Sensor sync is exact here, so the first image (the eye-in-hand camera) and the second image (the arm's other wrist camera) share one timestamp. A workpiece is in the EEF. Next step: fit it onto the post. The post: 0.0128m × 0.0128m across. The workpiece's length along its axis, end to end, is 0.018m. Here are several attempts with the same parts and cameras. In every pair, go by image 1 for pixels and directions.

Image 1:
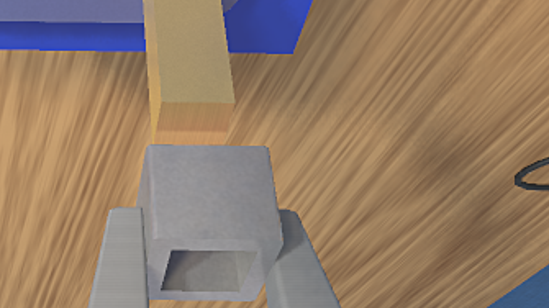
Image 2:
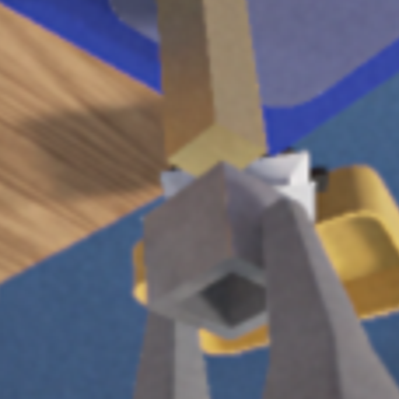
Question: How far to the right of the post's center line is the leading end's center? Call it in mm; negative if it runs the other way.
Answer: 0
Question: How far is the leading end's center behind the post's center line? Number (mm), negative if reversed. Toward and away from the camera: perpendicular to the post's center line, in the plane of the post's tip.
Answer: 0
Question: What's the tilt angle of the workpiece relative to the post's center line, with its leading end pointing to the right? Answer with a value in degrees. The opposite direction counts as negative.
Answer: 0

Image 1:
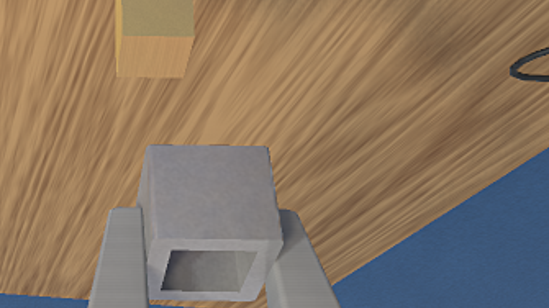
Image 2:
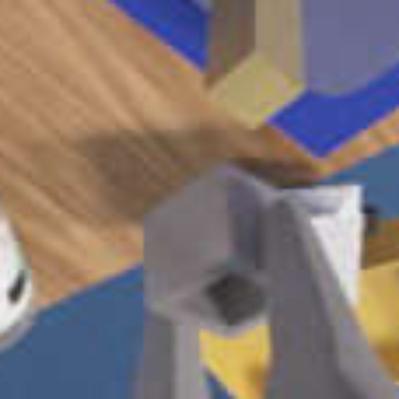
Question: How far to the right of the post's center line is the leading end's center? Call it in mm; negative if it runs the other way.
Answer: 7
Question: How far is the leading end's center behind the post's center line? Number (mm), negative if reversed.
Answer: 1
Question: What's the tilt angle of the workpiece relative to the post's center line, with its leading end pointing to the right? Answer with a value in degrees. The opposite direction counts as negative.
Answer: -2
